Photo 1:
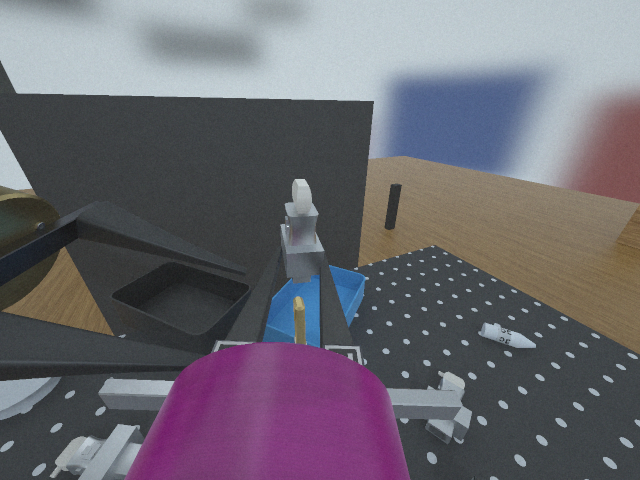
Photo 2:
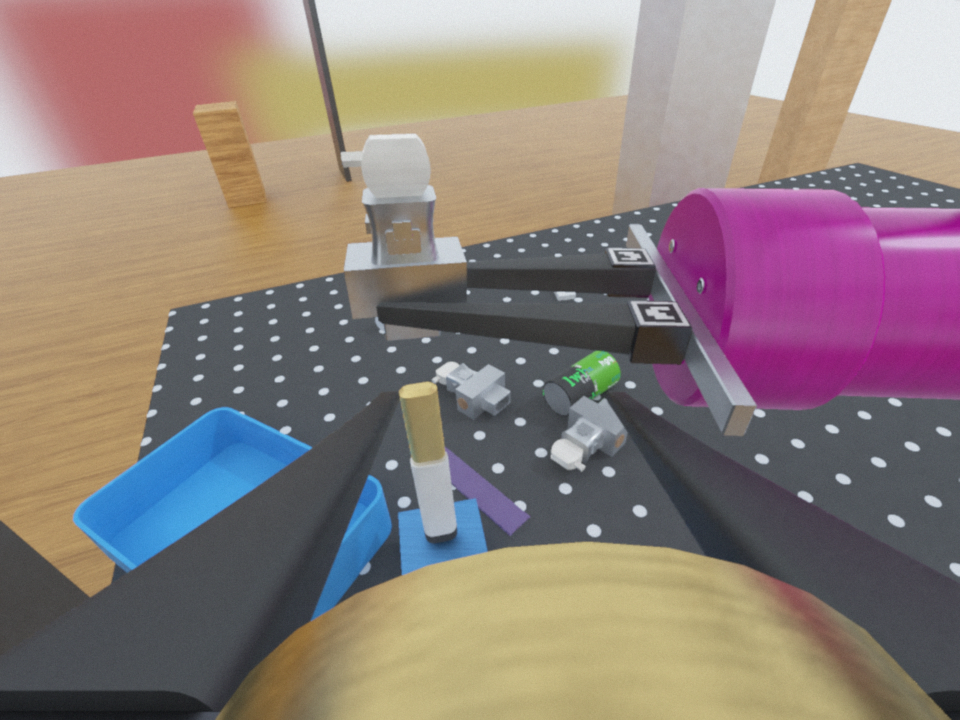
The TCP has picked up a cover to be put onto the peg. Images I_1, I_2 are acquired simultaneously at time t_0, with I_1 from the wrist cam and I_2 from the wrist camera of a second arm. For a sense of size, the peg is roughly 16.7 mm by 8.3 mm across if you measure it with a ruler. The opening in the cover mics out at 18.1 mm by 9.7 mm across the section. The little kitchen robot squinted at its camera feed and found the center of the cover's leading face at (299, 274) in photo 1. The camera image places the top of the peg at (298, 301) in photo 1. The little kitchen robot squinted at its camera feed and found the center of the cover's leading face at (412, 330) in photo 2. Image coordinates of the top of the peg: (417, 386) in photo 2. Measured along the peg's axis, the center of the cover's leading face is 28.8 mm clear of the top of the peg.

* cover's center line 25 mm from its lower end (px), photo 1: (300, 246)
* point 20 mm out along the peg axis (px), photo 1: (297, 282)
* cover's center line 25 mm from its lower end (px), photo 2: (406, 272)
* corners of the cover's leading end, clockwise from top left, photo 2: (385, 324), (437, 319), (440, 336), (385, 341)
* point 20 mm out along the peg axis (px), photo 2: (411, 350)
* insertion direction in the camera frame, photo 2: [0.04, 0.79, 0.62]
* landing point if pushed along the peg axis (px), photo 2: (421, 384)
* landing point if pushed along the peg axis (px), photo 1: (300, 302)
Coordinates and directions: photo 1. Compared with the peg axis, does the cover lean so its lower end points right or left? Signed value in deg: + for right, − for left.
-3
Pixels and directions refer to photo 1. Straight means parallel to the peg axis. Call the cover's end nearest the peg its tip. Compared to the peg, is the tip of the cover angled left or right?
Left.
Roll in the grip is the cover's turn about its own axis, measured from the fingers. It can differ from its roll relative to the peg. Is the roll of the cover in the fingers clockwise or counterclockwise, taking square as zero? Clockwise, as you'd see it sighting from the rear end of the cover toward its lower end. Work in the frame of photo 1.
counterclockwise
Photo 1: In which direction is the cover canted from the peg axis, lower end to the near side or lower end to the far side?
far side
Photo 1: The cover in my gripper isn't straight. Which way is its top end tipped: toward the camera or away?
Toward the camera.
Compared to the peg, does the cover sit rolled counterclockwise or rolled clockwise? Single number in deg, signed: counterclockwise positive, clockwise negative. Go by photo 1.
-1
